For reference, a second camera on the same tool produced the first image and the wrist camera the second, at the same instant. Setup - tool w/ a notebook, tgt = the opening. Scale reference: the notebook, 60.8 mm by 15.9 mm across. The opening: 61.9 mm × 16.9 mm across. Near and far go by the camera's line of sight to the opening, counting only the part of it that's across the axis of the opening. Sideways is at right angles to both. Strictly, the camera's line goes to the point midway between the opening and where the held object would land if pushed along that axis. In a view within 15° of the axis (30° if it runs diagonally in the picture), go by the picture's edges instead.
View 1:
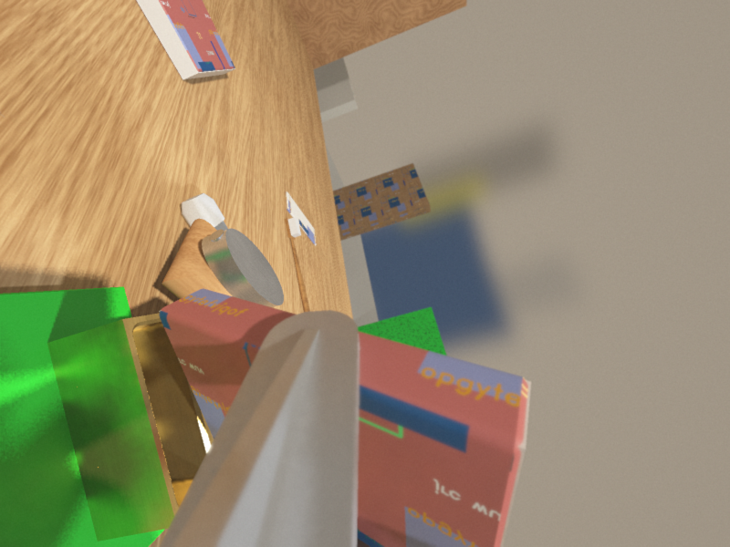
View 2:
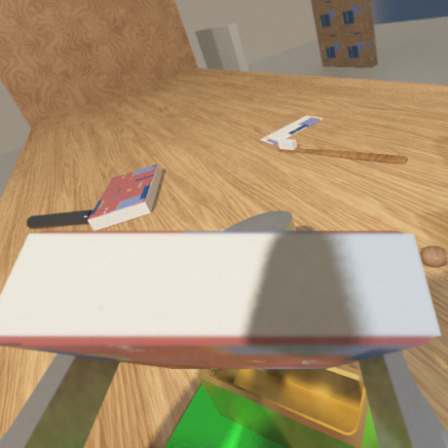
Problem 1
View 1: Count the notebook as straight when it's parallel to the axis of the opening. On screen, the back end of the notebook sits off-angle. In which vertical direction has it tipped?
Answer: Down
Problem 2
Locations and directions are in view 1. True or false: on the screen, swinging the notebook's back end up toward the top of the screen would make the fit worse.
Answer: False
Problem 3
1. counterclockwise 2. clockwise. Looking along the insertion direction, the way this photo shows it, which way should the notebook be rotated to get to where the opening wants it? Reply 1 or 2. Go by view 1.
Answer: 2
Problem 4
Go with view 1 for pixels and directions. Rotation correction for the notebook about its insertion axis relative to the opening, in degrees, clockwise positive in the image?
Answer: +22.5
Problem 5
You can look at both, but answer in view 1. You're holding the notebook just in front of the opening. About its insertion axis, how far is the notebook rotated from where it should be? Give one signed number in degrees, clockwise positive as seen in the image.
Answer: -22.5°
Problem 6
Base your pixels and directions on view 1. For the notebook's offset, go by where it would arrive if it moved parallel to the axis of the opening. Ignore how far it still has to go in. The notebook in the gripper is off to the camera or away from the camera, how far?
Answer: To the camera, 2 mm.
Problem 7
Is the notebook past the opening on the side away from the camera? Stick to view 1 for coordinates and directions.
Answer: No
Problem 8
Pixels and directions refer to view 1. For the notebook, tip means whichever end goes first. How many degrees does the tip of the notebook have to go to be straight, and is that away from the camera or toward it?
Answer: 16.4°, toward the camera
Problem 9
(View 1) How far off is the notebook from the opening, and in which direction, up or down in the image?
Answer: 8 mm up
